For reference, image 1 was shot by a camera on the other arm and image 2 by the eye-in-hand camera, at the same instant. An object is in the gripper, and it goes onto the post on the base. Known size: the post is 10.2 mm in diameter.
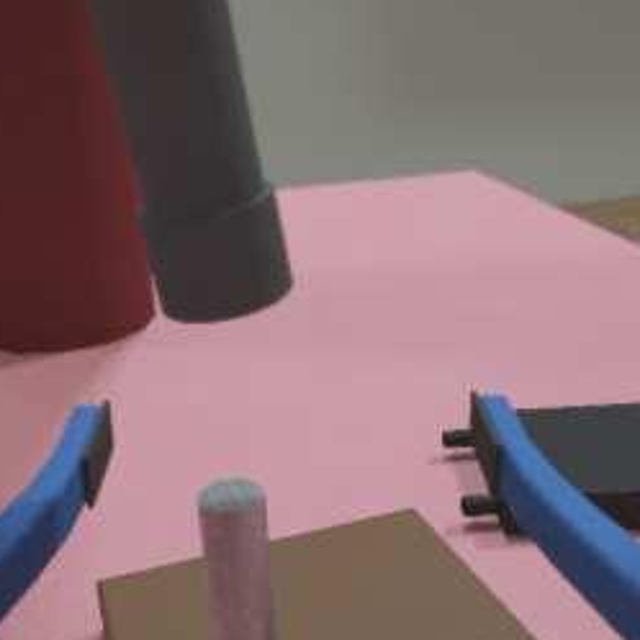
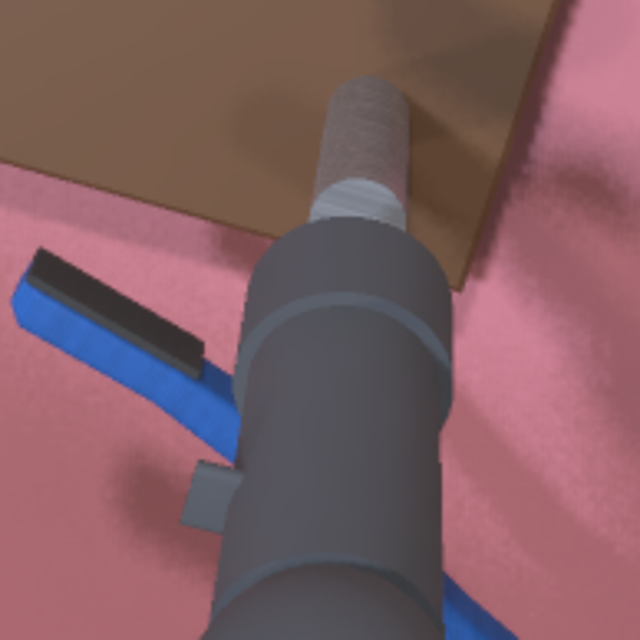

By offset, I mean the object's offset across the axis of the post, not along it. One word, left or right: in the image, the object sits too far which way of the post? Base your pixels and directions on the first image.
right
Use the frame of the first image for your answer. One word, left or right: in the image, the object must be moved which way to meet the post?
left
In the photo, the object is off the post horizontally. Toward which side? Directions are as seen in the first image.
The right side
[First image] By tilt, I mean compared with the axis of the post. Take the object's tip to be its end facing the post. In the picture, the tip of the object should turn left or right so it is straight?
left
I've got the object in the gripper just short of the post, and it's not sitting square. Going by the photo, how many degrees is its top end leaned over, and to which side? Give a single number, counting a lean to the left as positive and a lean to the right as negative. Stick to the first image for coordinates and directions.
7.1°
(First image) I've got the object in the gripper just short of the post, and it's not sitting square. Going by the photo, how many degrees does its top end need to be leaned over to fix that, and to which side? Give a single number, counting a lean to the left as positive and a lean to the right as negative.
-7.1°
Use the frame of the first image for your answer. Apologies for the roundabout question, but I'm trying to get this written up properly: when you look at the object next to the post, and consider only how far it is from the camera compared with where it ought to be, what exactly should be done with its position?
Move it closer to the camera
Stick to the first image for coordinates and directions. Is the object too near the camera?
No
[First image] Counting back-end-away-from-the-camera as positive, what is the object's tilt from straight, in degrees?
-3.9 degrees
